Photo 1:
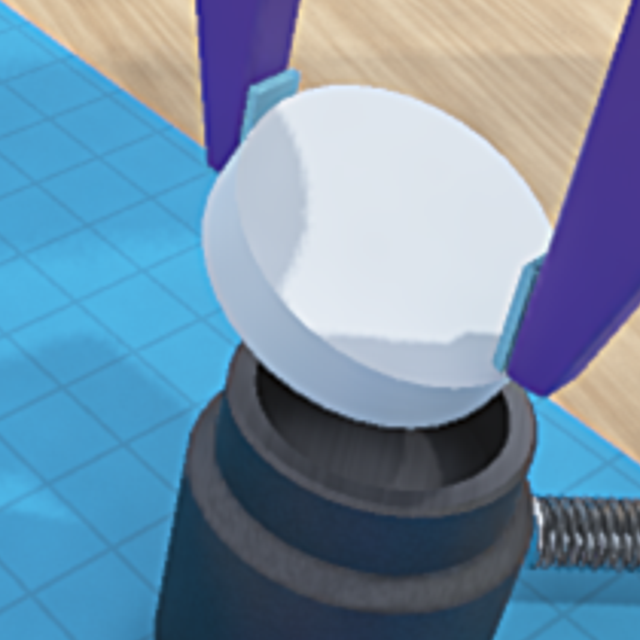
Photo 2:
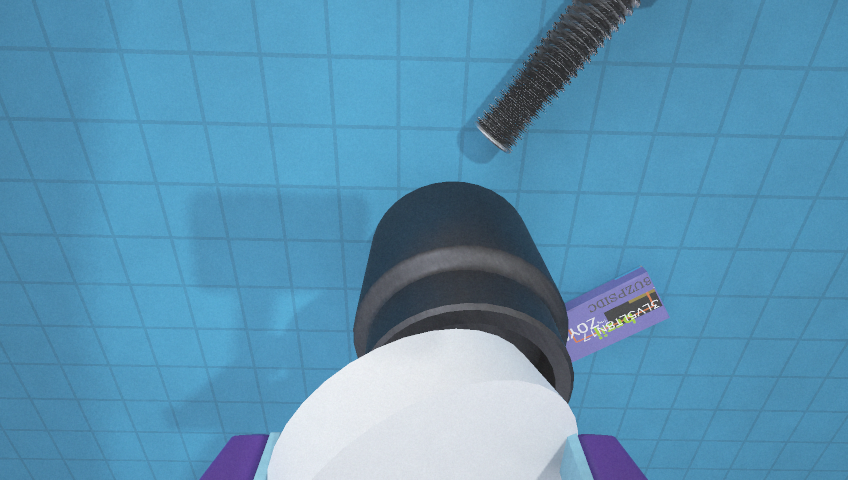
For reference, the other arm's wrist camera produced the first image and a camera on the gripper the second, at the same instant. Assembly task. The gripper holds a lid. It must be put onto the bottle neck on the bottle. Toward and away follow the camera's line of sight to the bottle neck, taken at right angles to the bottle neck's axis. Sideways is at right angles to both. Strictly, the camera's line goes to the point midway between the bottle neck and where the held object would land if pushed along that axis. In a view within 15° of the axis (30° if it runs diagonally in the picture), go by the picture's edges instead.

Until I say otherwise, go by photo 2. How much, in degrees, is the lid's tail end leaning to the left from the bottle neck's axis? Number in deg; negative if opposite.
-22
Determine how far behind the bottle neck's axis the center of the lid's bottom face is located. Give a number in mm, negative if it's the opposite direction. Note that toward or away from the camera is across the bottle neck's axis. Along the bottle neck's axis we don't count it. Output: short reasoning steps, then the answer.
Photo 2: leading end at (416, 445), bottle neck at (466, 393)
Photo 1: leading end at (361, 273), bottle neck at (381, 396)
Let g be the gap along the axis, d the offset away from photo 2's camera, and s the offset to the right in photo 2
s ≈ -12.3 mm
In photo 2 it looks 9.3 mm out along the axis: 0.73 g + 0.68 d + 0.05 s = 9.3
In photo 1 it looks 19.6 mm out along the axis: 0.75 g - 0.59 d - 0.31 s = 19.6
Solving: g = 17.6 mm, d = -4.3 mm
=> -4.3
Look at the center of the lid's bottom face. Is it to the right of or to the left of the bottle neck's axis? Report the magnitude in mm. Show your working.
Leading end at (416, 445), bottle neck at (466, 393)
Gap along the axis ≈ 17.7 mm
Pushed straight on, it lands at (416, 383)
Its miss has a component of 49.3 px to the left
Scale that way ≈ 4.0 px/mm
Offset = 49.3 / 4.0 = 12.3 mm
=> left, 12.3 mm
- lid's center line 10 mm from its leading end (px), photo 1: (389, 242)
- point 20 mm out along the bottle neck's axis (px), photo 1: (406, 310)
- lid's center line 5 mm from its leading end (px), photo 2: (425, 465)
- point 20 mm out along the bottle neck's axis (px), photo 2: (475, 467)
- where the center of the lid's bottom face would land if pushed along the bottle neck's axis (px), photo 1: (342, 348)
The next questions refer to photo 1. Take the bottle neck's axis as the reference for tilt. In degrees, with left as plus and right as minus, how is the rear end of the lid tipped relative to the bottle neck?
-19°
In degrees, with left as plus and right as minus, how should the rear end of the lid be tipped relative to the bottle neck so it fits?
+19°
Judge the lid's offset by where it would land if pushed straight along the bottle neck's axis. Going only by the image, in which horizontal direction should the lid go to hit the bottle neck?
Rightward
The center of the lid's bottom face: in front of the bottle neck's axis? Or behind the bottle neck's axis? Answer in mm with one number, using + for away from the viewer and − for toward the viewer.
9.8
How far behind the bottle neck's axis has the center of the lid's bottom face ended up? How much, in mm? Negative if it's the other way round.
9.8
